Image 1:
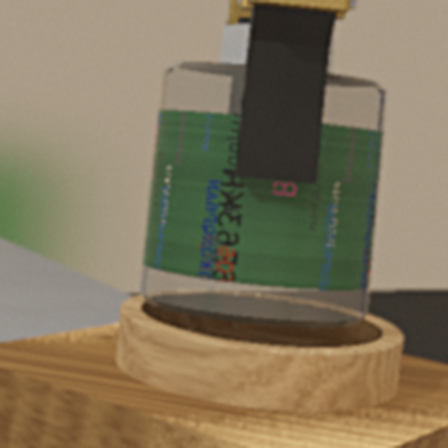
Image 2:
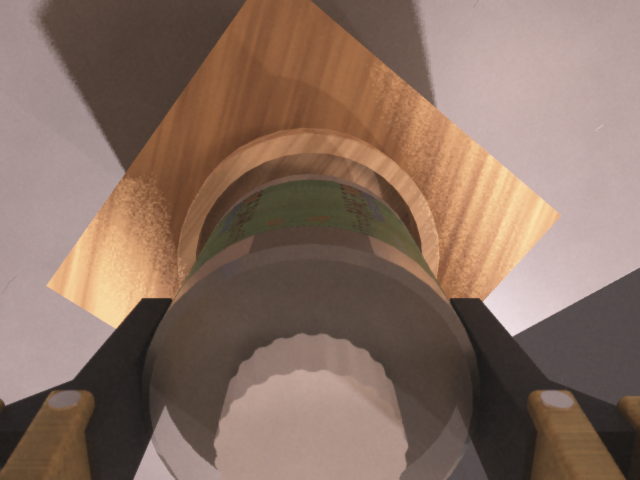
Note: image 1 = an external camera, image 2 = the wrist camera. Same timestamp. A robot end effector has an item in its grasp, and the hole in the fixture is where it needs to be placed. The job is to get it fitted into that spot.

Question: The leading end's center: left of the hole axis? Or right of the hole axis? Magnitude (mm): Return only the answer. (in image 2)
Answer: 1 mm left

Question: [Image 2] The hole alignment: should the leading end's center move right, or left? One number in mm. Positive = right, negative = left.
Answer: +1

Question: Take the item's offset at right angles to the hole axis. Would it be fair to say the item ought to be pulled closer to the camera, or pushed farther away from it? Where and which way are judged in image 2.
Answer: pulled

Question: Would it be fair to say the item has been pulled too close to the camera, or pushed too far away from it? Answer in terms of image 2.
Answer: pushed

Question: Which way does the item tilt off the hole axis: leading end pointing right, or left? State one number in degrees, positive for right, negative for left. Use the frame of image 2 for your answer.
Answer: +4

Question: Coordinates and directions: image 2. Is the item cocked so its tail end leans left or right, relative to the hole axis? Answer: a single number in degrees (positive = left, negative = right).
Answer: +4
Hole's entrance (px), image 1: (261, 318)
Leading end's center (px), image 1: (252, 309)
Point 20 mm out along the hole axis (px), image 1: (269, 247)
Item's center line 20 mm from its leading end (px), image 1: (259, 237)
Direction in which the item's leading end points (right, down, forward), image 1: [-0.10, 0.99, -0.05]
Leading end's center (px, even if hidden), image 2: (310, 277)
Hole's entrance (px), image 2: (310, 266)
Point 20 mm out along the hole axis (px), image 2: (315, 292)
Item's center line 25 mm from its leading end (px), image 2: (310, 314)
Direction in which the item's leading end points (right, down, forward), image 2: [0.00, -0.30, 0.95]
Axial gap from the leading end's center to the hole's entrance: 2 mm
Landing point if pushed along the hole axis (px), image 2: (310, 275)
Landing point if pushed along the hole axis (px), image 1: (251, 317)

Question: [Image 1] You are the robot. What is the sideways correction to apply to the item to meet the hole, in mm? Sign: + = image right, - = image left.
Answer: +3 mm

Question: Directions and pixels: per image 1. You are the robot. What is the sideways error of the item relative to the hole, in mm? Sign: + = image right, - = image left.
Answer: -3 mm
